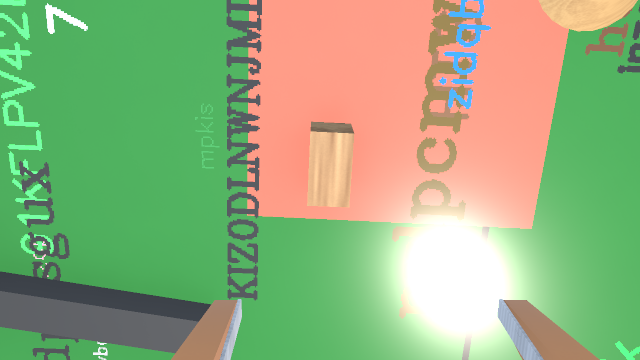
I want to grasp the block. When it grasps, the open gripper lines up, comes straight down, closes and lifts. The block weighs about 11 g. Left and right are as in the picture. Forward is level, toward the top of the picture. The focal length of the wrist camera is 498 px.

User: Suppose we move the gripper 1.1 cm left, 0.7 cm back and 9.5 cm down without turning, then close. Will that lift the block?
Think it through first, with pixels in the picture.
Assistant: Open fingertips: (248, 216) and (407, 216)
Their height above the table: 1.7 cm
Way in: clear.
Between the pads: nothing. They close 0.4 cm to the side of it.
Answer: No
